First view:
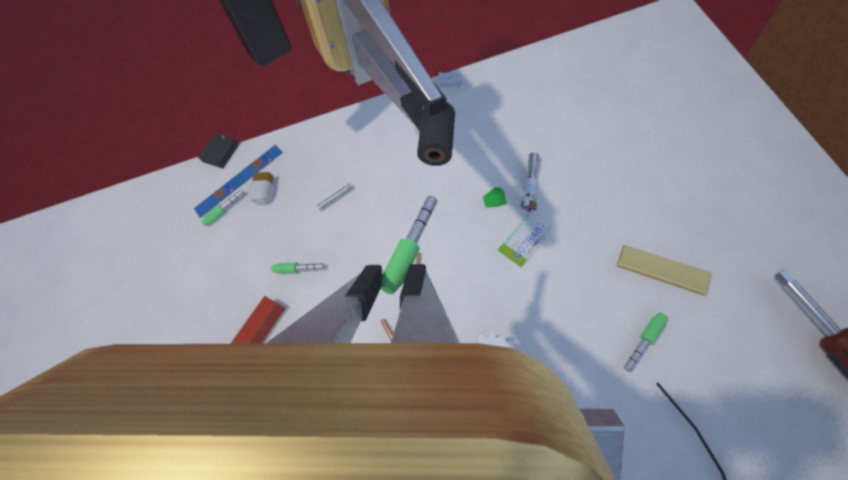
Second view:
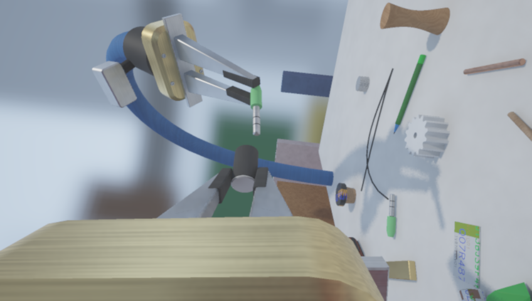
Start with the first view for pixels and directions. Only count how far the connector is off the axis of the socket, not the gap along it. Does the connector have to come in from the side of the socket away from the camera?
Yes

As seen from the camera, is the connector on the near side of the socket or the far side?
far

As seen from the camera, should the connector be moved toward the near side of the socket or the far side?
near

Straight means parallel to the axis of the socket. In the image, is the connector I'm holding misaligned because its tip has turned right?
Yes

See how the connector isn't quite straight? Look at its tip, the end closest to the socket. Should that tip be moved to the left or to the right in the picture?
Left

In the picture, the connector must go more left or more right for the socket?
More left

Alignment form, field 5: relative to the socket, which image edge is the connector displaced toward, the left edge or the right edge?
Right edge
